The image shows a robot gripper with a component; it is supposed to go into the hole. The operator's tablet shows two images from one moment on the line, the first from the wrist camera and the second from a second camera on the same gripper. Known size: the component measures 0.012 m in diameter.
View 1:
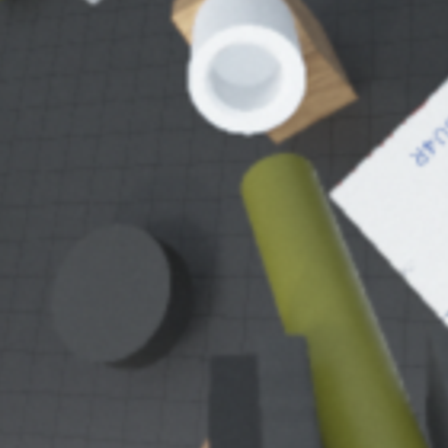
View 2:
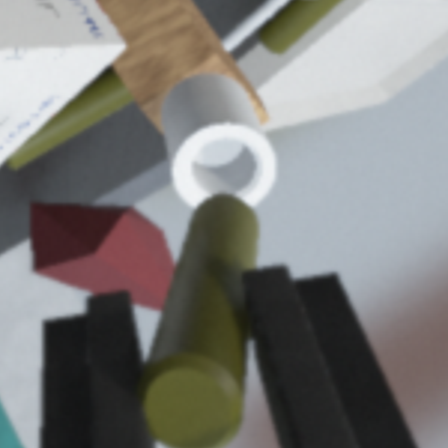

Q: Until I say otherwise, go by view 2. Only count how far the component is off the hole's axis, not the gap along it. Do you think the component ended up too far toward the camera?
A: Yes
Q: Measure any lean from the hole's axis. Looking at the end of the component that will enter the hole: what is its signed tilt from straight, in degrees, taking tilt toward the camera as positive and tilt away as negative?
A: -17°
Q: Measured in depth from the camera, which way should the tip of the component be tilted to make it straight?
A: Toward the camera
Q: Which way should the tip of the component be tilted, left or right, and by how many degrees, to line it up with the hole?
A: Left, 9 degrees
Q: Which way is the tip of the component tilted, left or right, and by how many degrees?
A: Right, 9 degrees
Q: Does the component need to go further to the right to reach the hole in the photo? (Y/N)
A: Y
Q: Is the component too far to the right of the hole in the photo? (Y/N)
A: N
